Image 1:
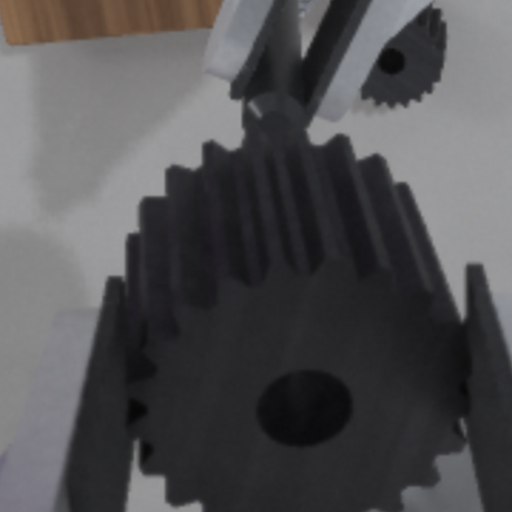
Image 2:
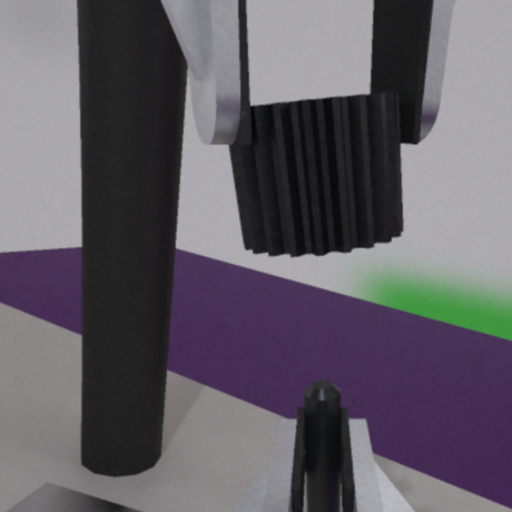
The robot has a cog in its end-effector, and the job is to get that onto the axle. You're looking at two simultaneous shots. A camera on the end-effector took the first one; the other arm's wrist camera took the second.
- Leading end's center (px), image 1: [276, 259]
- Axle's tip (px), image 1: [273, 127]
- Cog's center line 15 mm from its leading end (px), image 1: [296, 365]
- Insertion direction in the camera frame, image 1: [-0.01, -0.47, 0.88]
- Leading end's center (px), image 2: [323, 236]
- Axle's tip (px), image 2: [322, 384]
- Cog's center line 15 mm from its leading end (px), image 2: [314, 139]
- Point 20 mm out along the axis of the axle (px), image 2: [320, 277]
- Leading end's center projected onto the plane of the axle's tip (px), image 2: [324, 387]
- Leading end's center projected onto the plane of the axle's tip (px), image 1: [274, 116]

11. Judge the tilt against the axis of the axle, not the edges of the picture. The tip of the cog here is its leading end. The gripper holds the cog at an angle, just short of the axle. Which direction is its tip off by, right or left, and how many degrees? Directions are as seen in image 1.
Left, 5 degrees

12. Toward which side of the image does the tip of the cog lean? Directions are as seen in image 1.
Left

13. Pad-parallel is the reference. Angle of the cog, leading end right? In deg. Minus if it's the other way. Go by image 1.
-5

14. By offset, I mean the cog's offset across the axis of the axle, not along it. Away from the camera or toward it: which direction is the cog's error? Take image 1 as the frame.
Toward the camera.

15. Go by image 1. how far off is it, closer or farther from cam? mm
closer, 1.3 mm

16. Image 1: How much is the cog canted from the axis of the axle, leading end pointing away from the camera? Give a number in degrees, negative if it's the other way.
0
